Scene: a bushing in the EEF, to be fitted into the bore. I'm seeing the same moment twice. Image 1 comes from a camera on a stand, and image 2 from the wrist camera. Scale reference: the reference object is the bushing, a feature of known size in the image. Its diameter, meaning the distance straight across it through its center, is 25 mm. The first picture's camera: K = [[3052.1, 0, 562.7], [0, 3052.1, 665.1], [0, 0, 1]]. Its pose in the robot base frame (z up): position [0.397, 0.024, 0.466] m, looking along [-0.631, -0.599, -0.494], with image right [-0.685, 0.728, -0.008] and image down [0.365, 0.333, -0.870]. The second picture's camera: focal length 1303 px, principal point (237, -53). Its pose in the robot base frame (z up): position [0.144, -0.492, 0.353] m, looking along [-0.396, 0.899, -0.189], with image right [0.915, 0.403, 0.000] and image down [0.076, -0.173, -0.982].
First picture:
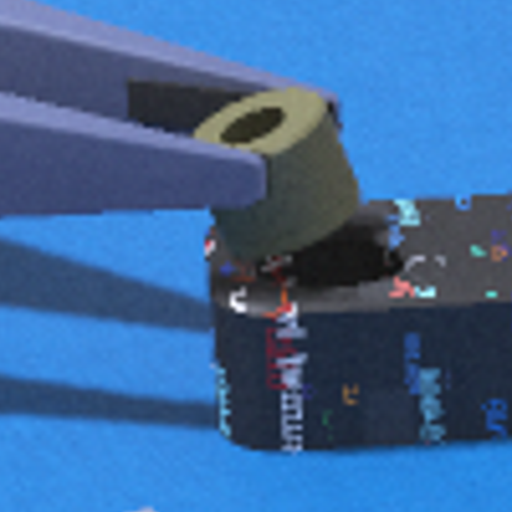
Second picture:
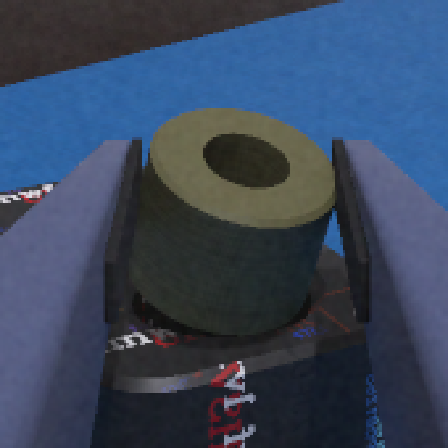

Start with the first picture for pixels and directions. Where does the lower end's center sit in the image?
(292, 216)
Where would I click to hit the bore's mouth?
(329, 255)
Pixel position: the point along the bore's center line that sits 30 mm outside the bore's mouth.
(320, 84)
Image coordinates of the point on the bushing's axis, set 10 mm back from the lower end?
(270, 166)
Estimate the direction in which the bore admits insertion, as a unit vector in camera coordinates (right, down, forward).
[0.01, 0.87, 0.49]
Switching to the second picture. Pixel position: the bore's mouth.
(221, 287)
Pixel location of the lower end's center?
(216, 268)
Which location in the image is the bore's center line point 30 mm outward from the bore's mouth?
(221, 80)
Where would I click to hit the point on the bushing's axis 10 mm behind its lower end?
(233, 209)
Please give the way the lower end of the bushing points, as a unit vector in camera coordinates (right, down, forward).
[-0.22, 0.88, 0.42]
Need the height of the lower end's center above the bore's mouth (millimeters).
5.9
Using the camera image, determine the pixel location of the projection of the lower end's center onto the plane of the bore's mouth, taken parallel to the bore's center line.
(217, 309)
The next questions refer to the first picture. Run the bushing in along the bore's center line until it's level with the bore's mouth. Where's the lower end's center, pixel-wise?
(294, 249)
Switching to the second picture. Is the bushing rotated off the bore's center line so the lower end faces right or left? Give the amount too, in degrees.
12 degrees left
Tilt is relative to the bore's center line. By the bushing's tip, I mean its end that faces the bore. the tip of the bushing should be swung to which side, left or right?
right
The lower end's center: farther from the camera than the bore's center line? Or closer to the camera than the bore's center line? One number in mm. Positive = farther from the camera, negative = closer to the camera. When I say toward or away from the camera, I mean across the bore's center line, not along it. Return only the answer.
-6.6
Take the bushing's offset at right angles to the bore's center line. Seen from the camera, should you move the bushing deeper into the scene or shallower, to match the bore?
Deeper
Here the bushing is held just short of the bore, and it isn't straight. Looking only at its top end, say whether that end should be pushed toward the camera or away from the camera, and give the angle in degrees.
Away from the camera, 15°
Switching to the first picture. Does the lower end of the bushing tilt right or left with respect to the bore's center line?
right
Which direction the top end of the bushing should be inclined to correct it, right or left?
It should be inclined to the right.
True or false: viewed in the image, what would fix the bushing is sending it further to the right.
True
